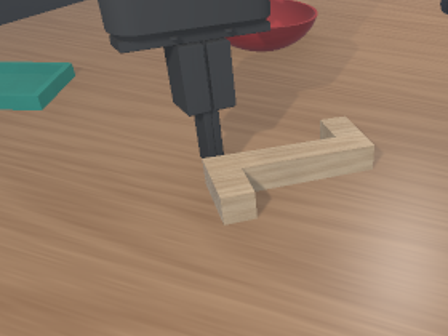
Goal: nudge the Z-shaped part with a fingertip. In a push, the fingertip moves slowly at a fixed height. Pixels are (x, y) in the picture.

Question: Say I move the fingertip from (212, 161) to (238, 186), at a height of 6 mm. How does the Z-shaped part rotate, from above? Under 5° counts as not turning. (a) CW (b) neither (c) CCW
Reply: c
